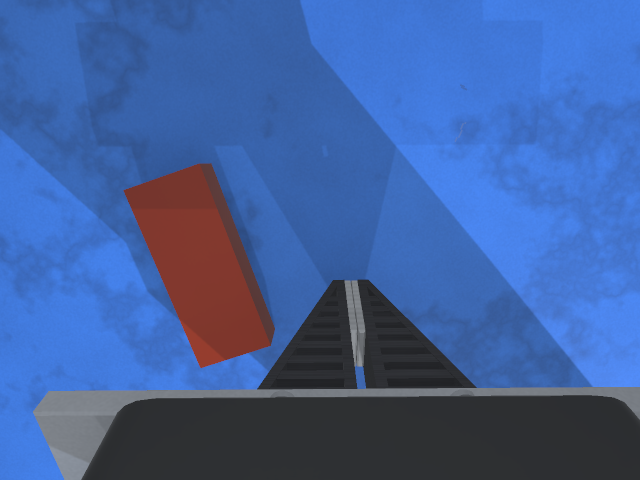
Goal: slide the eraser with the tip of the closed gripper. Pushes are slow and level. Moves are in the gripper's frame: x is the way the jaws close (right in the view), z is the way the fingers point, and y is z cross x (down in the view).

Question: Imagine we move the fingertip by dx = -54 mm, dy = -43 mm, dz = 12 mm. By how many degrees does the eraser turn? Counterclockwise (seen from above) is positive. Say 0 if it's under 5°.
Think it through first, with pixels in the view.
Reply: The push goes from (350, 296) to (169, 153).
In the view, it goes mostly left.
The center of mass is at (205, 265).
The push's line passes above the center of mass.
Pushing left, above the center of mass, turns it counterclockwise.
Answer: 23

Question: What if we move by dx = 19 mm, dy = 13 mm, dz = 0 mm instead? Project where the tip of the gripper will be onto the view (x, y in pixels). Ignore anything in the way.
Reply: (405, 328)

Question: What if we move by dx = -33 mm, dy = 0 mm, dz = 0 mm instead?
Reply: (246, 296)
